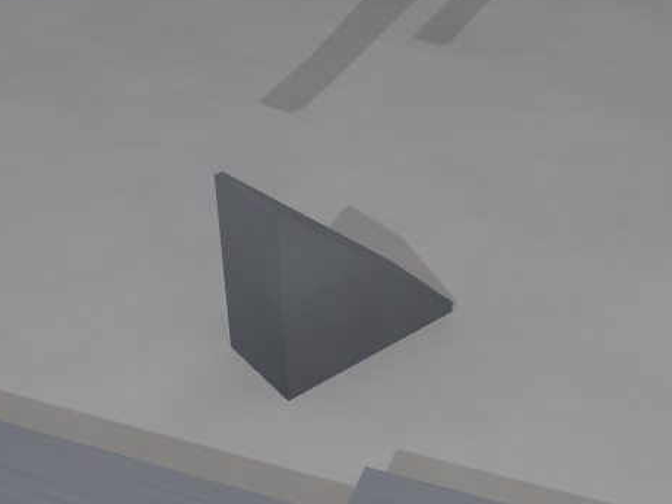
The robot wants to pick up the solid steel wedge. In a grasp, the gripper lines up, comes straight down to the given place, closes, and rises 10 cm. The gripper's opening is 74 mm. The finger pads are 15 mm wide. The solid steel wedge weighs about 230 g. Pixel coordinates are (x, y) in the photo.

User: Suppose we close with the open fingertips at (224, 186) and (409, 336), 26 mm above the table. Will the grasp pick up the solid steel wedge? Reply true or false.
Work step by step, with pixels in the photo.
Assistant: Way in: clear.
The fingers overlap it by 15 mm from their tips.
Width at the pads: 23 mm
Once gripped, the pads press on it head-on.
Weight: about 230 g
Center of mass: (319, 286), 4 mm horizontally from the middle of where it's gripped
The pads can hold that.
Answer: true
